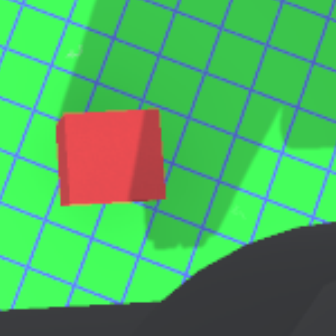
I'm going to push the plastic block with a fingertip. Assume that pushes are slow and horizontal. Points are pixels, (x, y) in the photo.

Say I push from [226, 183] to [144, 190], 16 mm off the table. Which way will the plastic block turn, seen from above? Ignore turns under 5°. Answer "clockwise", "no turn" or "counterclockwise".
clockwise
